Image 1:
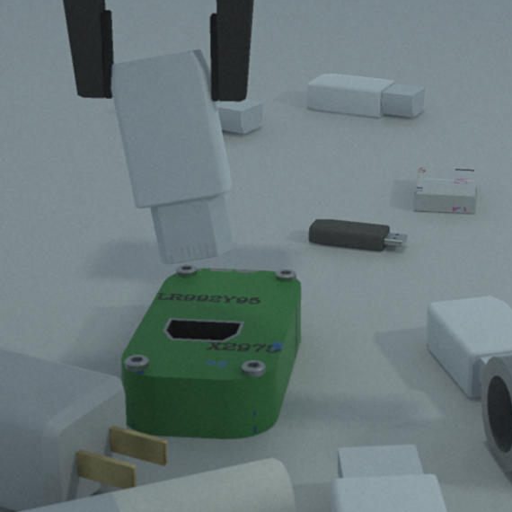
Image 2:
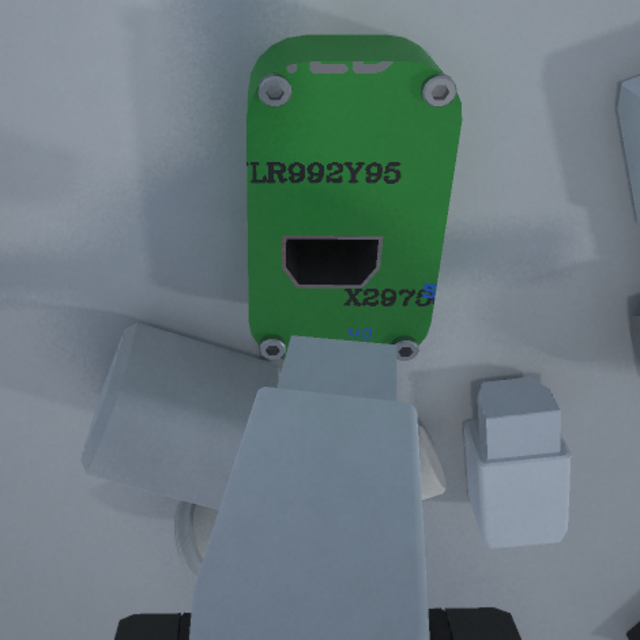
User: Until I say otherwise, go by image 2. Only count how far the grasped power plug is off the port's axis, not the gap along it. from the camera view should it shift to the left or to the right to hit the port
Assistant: to the right
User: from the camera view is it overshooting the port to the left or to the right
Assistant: to the left
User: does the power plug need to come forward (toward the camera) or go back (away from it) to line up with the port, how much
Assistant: forward, 5 mm
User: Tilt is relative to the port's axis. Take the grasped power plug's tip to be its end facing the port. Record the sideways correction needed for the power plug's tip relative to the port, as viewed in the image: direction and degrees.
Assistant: Left, 10°
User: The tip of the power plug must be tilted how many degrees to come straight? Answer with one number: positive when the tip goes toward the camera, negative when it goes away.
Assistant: +13°
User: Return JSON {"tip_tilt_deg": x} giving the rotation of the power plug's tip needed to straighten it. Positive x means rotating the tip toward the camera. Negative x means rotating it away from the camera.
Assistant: {"tip_tilt_deg": 13}
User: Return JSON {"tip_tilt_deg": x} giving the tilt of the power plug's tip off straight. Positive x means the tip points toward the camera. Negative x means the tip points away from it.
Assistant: {"tip_tilt_deg": -13}
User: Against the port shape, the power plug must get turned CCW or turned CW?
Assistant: CW
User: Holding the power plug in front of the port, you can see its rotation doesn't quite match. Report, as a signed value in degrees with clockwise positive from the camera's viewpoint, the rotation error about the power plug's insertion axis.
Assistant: -4 degrees
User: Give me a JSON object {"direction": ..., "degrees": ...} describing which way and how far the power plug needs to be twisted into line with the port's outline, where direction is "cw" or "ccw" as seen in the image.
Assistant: {"direction": "cw", "degrees": 4}
